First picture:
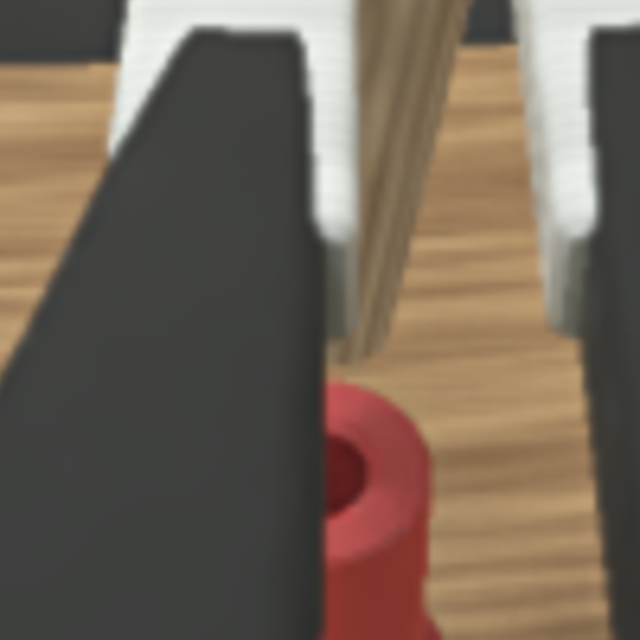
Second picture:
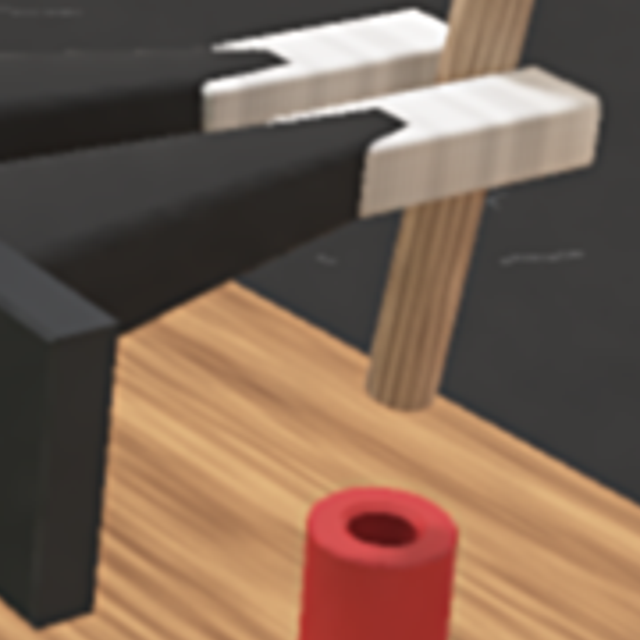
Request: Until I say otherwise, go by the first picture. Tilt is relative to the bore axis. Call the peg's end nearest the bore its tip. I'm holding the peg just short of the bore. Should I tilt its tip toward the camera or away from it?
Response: Away from the camera.

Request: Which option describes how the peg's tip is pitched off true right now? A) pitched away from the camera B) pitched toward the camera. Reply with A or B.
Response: B

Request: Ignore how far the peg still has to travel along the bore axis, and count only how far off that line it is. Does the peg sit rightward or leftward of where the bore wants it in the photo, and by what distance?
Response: Rightward, 1 mm

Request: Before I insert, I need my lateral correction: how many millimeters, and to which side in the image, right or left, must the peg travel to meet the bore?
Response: 1 mm, left

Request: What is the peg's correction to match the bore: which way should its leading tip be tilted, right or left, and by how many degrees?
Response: Right, 8 degrees

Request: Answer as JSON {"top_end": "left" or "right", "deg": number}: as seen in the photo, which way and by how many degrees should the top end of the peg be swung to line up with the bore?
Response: {"top_end": "left", "deg": 8}
